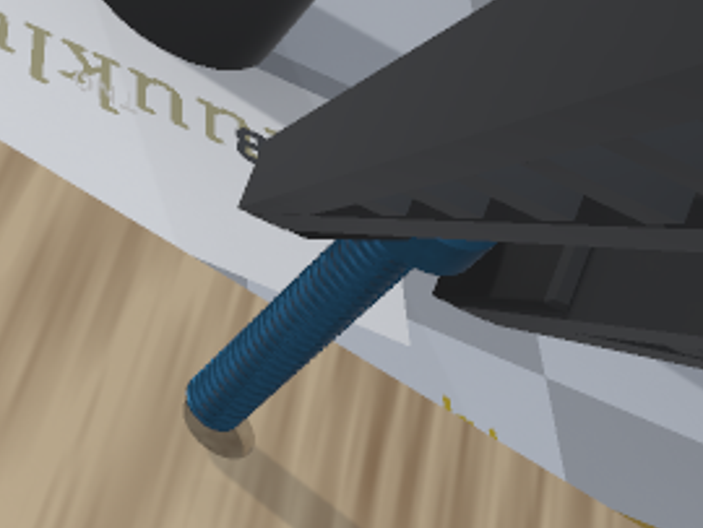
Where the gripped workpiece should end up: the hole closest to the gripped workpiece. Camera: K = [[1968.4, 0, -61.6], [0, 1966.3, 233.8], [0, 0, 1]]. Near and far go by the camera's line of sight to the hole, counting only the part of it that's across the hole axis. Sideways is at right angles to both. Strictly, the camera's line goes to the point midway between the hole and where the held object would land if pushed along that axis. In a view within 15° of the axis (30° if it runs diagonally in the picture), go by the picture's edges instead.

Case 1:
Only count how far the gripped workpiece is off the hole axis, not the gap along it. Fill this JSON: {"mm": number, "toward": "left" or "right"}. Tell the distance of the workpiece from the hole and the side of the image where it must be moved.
{"mm": 1.6, "toward": "right"}

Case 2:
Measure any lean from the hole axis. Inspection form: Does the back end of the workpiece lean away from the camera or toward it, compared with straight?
The back end leans 7° toward the camera.

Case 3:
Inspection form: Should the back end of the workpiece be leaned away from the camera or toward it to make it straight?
The back end should be leaned 7° away from the camera.

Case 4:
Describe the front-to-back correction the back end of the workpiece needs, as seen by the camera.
Leaning away from the camera

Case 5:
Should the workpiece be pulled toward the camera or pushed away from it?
pushed

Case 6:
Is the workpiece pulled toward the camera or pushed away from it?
pulled

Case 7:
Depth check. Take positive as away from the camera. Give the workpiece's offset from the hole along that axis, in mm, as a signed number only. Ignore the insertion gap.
-2.7

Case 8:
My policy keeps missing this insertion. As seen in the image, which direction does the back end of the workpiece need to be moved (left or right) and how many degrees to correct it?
Left, 4 degrees

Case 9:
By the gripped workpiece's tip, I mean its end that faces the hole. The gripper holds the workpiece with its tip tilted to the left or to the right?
The tip is tilted to the left.

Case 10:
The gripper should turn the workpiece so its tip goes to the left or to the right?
So the tip goes to the right.
